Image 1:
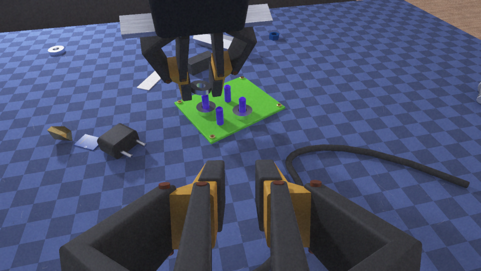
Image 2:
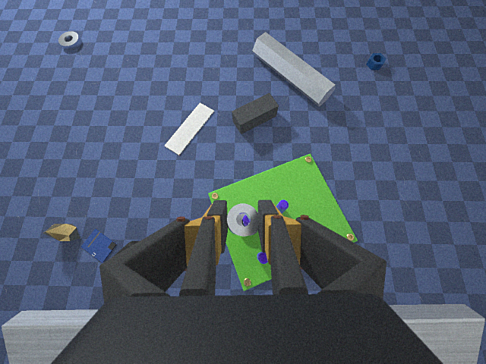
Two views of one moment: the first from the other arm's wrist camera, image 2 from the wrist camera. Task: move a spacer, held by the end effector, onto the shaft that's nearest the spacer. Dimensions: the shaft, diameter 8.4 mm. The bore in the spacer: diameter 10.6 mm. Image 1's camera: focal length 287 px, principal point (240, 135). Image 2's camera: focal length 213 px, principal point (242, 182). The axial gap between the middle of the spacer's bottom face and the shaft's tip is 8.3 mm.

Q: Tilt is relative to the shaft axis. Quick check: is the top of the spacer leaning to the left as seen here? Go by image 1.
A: No.

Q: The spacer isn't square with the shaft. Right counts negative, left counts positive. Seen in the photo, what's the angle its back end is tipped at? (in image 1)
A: -9°

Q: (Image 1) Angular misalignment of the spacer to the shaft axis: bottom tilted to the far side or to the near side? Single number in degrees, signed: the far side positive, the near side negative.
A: -3

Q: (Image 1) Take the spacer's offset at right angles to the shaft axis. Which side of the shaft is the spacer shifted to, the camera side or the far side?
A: The camera side, 3 mm.

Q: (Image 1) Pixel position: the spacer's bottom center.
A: (200, 90)

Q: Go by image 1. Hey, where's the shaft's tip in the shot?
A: (204, 94)

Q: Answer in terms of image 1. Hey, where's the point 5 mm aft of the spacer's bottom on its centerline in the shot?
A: (200, 86)

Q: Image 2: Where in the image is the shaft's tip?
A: (247, 219)

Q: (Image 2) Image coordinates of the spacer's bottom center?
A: (242, 220)

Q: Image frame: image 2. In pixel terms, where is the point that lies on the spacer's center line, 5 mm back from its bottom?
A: (243, 219)

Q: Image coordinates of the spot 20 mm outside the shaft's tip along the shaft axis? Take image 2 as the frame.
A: (248, 215)

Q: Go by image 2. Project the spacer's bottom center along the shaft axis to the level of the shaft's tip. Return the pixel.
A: (242, 222)

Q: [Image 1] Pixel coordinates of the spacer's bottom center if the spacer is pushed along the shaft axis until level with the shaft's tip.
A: (201, 96)

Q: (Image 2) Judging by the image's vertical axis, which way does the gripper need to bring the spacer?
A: Up

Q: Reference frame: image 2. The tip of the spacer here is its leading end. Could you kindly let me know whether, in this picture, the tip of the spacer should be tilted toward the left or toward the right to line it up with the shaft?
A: The tip should be tilted toward the right.

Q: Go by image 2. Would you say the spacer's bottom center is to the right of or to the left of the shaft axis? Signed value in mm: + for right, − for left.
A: -4
